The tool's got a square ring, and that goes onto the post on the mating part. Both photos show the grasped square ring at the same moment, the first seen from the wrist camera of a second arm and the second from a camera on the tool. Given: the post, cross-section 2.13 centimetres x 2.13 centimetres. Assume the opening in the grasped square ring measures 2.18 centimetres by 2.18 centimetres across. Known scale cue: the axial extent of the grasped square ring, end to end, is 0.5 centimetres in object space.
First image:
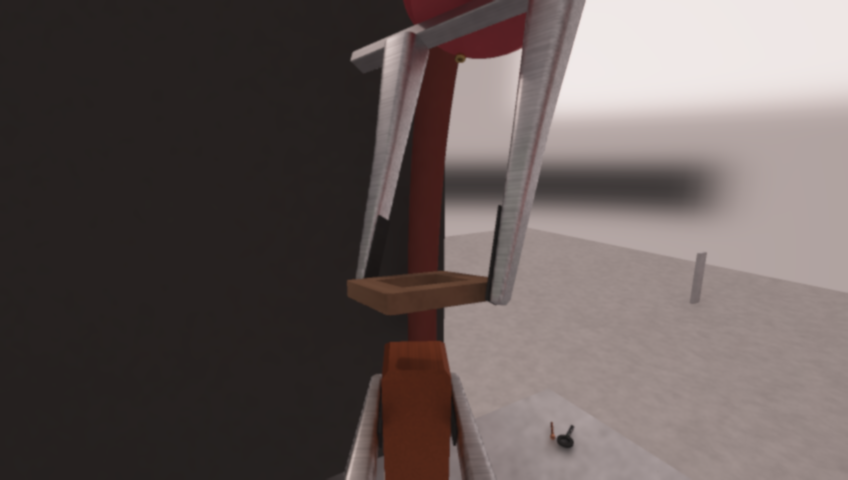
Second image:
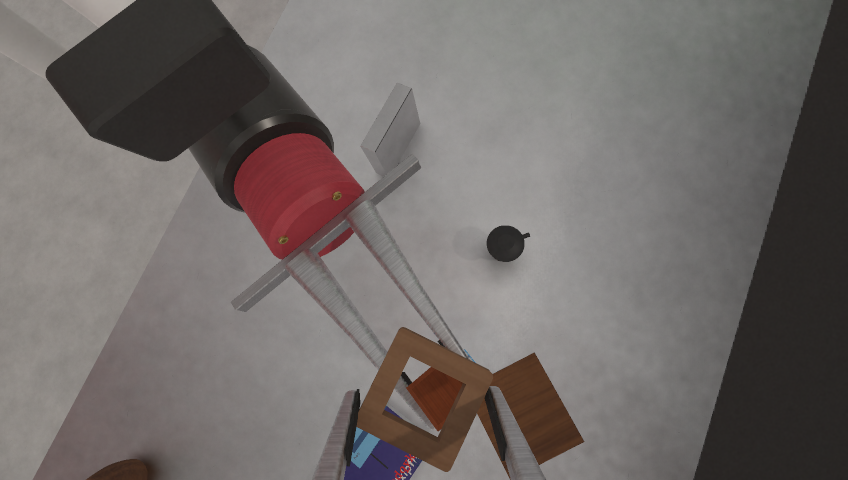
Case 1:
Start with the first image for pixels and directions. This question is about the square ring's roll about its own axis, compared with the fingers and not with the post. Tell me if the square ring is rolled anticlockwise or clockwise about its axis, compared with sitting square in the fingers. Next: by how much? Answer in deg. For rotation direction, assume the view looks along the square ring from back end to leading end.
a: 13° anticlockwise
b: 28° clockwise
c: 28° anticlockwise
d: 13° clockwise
b

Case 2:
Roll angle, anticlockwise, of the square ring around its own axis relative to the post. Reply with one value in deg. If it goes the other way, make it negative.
24

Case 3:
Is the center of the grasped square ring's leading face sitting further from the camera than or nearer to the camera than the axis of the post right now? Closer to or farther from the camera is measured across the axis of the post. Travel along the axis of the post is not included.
Nearer

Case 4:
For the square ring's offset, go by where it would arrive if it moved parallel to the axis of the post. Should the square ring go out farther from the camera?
Yes

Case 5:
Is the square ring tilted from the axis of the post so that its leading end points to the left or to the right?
Right

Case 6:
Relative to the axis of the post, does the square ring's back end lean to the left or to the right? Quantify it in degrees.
Left, 3°

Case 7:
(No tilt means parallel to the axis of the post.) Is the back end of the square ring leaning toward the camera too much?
No

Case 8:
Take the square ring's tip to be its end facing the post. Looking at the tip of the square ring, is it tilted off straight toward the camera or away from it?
Toward
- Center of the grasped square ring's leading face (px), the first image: x=421, y=297
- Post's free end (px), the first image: x=415, y=354
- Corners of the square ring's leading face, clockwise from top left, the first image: x=346, y=296, x=444, y=285, x=508, y=298, x=387, y=316
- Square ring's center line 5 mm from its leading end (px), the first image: x=421, y=281
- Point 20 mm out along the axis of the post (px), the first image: x=415, y=298
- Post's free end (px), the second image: x=440, y=393
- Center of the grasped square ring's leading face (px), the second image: x=423, y=394
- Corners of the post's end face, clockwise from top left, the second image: x=411, y=389, x=443, y=362, x=471, y=397, x=438, y=425
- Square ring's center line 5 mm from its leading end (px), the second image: x=424, y=398
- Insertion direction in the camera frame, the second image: [0.16, 0.25, 0.95]
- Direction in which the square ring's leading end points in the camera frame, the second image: [-0.02, 0.09, 1.00]
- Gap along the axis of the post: 22 mm
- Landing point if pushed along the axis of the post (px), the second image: x=431, y=388
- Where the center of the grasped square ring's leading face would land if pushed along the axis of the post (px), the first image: x=421, y=360

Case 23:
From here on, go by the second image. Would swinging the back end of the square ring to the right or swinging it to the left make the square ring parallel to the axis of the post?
Left
